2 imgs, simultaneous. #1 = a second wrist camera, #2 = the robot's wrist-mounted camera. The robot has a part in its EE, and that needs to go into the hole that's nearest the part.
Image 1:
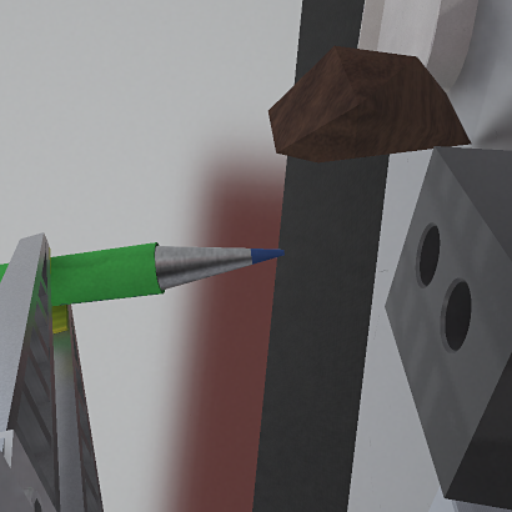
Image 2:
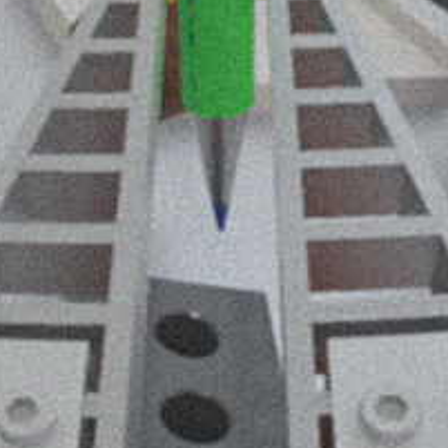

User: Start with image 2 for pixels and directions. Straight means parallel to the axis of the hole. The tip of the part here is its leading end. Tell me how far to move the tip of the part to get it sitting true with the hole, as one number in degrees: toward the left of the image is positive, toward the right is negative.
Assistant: 14°
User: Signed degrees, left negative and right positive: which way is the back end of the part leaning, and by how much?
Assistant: -14°
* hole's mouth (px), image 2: (187, 333)
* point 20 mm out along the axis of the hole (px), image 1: (316, 245)
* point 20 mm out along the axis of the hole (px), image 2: (214, 248)
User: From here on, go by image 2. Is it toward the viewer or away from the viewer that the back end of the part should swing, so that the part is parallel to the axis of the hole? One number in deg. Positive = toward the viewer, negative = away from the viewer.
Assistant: -5
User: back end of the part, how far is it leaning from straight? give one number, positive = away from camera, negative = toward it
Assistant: -5°
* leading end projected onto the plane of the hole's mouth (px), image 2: (185, 344)
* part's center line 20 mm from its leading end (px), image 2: (219, 126)
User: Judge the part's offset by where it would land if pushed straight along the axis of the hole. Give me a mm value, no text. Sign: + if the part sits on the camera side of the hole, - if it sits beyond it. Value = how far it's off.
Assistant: 3.1
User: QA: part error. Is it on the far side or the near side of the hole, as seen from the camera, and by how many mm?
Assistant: Near side, 3.1 mm
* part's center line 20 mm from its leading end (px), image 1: (183, 265)
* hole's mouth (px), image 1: (427, 255)
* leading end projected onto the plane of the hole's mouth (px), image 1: (429, 266)
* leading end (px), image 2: (221, 229)
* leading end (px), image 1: (284, 252)
